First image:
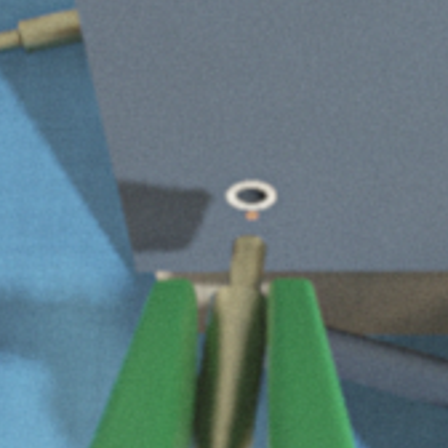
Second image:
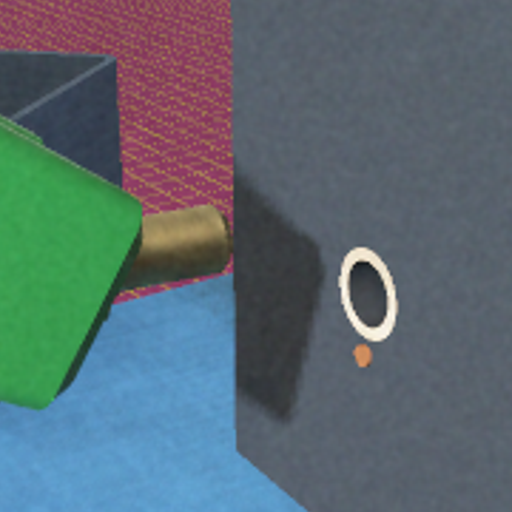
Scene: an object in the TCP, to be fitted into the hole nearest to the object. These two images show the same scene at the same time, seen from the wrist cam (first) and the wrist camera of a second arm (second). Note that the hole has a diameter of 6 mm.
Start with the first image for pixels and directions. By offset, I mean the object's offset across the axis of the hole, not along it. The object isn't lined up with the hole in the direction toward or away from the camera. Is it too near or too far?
Too near

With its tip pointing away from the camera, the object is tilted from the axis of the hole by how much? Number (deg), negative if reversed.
0.4

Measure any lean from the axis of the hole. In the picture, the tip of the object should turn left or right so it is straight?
left

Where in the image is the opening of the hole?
(251, 195)

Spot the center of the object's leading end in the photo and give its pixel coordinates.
(250, 241)

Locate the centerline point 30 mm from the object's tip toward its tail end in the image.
(224, 415)

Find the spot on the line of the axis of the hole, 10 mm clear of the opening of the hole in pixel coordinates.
(251, 246)

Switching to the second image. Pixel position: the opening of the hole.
(367, 294)

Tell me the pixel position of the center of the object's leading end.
(223, 237)

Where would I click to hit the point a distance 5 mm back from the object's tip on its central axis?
(164, 247)

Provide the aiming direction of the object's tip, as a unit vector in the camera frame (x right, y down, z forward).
[0.96, -0.20, 0.19]

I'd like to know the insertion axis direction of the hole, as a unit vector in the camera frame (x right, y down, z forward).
[0.92, -0.27, 0.29]

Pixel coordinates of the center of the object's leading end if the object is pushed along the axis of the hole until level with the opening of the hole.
(372, 200)

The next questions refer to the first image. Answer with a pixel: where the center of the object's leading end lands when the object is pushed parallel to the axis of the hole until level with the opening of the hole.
(251, 167)
